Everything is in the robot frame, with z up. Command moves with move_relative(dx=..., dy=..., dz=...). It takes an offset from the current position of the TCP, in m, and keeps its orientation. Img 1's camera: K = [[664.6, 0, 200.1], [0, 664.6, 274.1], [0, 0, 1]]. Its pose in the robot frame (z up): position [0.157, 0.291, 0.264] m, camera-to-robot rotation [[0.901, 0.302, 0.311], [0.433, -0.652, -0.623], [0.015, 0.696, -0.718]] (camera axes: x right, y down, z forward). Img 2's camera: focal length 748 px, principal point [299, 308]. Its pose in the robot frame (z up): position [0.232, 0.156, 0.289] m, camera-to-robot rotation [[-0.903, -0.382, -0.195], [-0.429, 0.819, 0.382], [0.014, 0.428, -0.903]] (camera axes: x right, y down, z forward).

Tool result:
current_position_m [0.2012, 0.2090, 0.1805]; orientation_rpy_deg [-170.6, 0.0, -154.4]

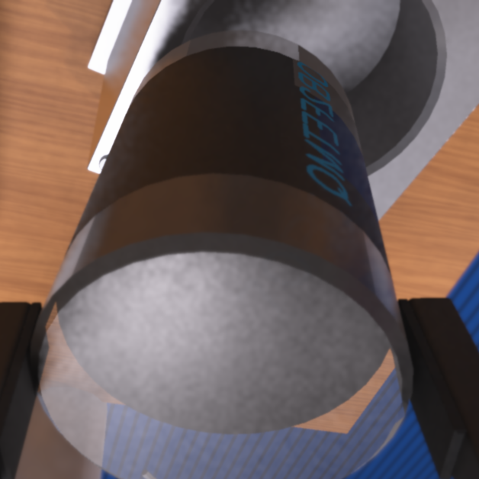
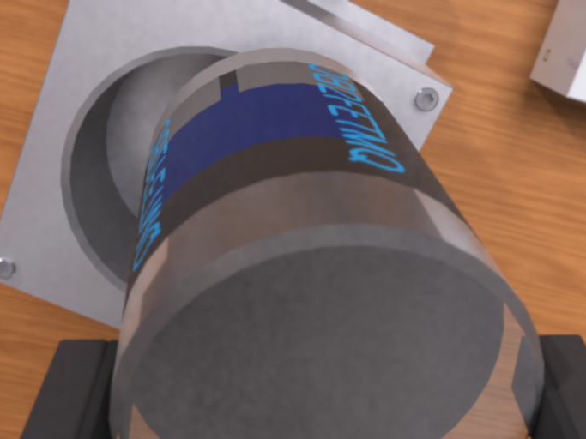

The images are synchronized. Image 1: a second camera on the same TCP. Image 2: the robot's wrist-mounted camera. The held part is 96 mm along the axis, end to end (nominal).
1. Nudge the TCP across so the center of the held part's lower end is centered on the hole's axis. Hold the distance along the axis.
move_relative(dx=0.0147, dy=0.0171, dz=0.0000)
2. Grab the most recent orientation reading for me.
[-170.6, 0.0, -154.4]
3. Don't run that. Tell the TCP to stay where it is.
move_relative(dx=0.0000, dy=0.0000, dz=0.0000)
